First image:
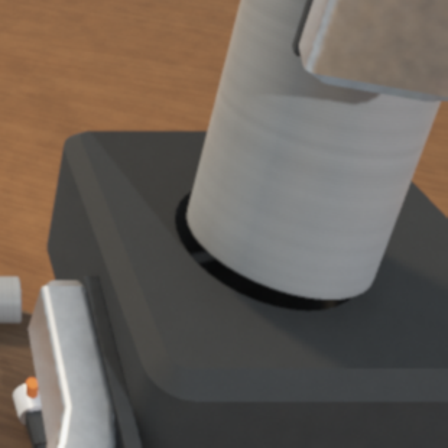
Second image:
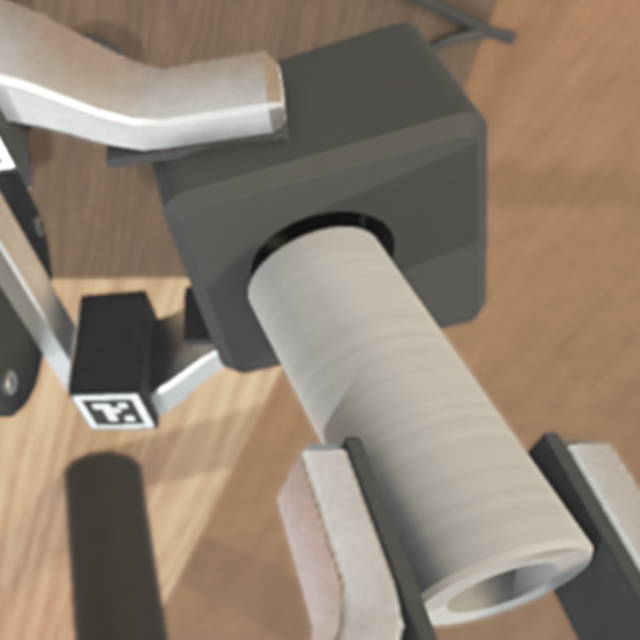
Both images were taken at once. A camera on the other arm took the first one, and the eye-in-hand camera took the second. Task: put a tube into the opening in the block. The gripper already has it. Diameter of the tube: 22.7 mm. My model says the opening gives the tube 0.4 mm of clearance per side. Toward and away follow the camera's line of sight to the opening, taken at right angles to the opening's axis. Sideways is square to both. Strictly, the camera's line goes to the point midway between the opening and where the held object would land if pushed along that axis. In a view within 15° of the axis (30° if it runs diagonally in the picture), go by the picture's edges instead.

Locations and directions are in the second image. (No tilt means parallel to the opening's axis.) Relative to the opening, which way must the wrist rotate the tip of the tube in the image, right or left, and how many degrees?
Right, 7.9 degrees
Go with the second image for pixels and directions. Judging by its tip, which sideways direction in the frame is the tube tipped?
Left
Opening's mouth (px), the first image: (263, 240)
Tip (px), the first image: (276, 239)
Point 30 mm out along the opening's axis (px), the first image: (330, 60)
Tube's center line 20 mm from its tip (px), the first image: (316, 109)
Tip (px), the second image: (314, 274)
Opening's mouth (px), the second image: (322, 260)
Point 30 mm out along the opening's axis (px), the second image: (390, 424)
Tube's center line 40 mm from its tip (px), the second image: (455, 511)
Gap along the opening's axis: 2 mm
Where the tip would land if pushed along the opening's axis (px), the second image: (309, 263)
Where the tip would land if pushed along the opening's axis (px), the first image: (271, 251)
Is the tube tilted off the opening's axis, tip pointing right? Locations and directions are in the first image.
Yes
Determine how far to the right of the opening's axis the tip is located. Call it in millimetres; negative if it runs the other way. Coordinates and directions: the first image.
1
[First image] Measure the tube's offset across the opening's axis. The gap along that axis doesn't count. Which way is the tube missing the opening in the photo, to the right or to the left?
It's missing it to the right.
